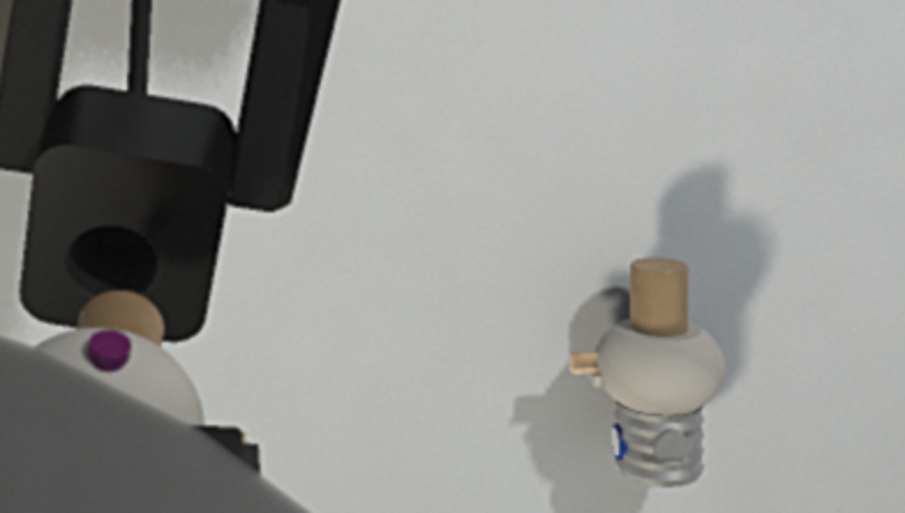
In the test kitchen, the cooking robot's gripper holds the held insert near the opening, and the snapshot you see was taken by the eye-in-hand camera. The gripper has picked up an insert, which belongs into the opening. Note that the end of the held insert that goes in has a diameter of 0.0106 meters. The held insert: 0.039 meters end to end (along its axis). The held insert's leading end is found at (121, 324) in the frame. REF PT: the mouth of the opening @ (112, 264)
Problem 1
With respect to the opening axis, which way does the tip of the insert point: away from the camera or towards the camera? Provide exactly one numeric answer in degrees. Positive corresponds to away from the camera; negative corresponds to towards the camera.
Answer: 2

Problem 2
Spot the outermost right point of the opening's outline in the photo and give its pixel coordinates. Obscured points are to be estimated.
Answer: (157, 273)

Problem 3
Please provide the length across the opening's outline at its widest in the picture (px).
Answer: 91 px

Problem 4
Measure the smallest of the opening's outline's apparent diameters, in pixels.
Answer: 74 px

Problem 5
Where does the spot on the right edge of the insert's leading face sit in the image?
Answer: (161, 332)

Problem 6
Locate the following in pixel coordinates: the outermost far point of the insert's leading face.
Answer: (114, 356)

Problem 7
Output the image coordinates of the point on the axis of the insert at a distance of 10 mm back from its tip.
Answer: (109, 376)

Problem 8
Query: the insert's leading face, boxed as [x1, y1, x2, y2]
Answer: [81, 290, 162, 357]

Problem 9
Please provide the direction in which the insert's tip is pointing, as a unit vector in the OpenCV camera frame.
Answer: [0.03, -0.40, 0.92]

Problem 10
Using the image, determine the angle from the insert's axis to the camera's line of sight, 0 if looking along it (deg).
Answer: 37°

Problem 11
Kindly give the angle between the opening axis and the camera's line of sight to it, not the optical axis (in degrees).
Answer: 37°

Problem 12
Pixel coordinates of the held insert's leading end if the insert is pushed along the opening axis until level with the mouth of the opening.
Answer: (133, 266)
